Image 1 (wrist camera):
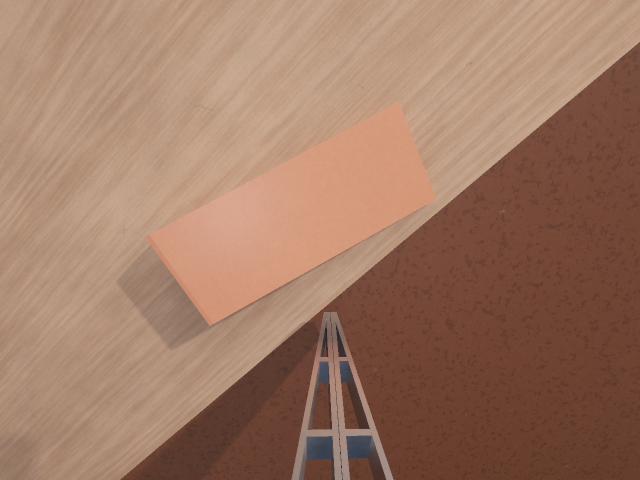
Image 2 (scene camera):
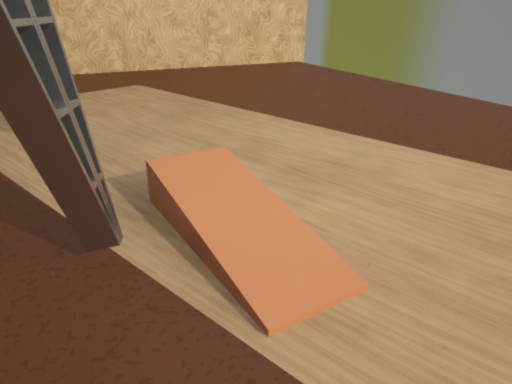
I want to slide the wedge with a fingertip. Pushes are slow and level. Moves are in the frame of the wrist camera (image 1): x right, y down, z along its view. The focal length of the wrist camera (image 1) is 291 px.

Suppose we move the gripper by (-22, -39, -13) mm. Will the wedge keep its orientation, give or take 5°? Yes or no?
Yes
